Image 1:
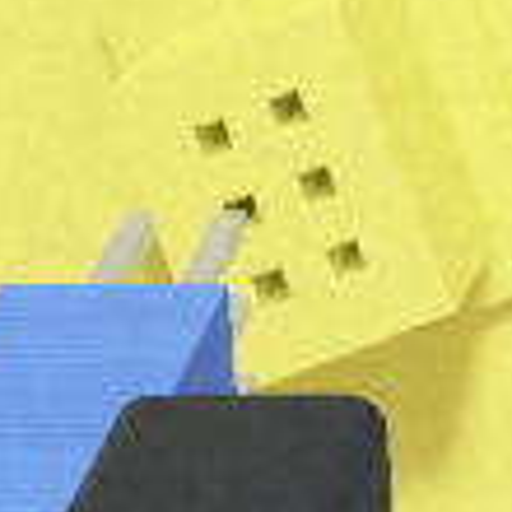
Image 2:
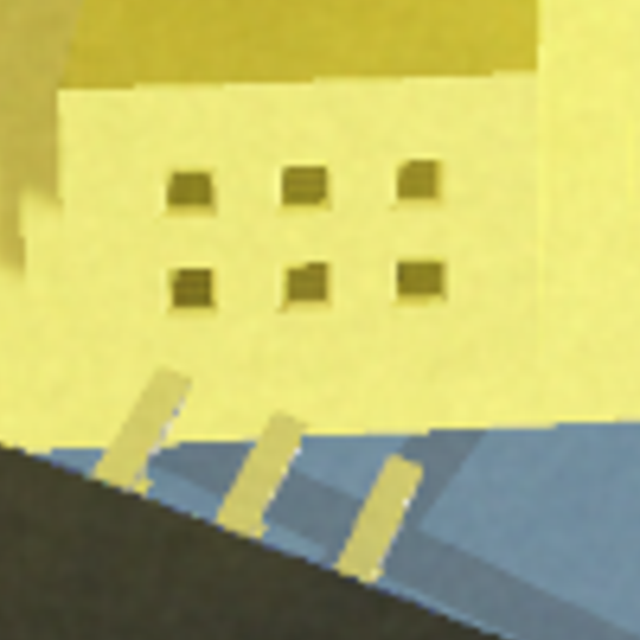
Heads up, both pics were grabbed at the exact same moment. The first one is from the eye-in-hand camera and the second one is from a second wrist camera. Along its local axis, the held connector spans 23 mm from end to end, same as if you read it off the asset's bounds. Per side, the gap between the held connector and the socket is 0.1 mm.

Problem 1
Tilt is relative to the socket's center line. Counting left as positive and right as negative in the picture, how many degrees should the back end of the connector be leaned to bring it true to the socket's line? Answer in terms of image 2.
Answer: -11°
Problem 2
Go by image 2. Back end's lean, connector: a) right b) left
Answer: b
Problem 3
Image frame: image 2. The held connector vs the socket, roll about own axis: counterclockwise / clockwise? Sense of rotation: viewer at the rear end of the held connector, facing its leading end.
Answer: Clockwise
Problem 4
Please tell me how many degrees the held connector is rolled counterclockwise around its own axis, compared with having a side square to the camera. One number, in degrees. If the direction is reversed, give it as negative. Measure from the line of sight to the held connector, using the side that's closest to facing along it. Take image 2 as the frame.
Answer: 5
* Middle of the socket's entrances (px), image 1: x=278, y=201
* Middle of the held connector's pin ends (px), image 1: x=192, y=304
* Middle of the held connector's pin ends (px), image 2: x=264, y=482
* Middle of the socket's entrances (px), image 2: x=303, y=237
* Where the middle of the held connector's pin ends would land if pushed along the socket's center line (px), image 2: x=303, y=238
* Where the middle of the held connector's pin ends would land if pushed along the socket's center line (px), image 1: x=279, y=201
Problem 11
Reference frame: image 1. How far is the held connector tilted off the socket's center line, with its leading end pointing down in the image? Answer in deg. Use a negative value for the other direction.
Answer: -11
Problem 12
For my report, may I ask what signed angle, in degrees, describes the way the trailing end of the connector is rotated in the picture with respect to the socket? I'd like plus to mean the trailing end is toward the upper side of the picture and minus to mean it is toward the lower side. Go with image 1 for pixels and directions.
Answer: -11°
